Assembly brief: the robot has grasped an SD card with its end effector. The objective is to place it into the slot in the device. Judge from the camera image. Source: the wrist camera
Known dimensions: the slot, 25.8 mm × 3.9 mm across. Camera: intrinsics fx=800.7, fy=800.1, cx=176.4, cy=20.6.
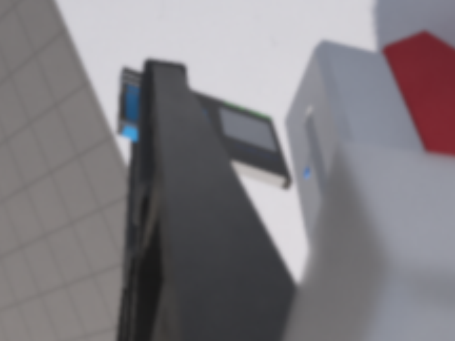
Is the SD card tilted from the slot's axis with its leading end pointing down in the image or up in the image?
down
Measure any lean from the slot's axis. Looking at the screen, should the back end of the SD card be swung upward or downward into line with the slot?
downward
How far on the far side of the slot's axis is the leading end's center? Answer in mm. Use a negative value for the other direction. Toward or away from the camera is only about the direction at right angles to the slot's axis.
1
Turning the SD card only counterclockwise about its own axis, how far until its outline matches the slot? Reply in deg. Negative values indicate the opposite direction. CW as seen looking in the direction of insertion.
-9
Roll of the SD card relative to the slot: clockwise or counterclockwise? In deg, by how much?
counterclockwise, 9°
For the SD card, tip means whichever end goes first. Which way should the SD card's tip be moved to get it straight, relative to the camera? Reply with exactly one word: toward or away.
toward
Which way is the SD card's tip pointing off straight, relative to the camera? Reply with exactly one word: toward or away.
away
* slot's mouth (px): x=316, y=153
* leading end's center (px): x=280, y=151
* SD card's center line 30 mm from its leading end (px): x=130, y=100
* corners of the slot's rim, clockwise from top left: x=310, y=105, x=330, y=191, x=323, y=208, x=303, y=121
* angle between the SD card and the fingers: 89°
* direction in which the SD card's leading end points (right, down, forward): [0.93, 0.33, 0.17]
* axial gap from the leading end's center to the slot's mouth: 7 mm
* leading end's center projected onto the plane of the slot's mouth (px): x=314, y=158
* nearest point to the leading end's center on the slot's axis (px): x=282, y=146
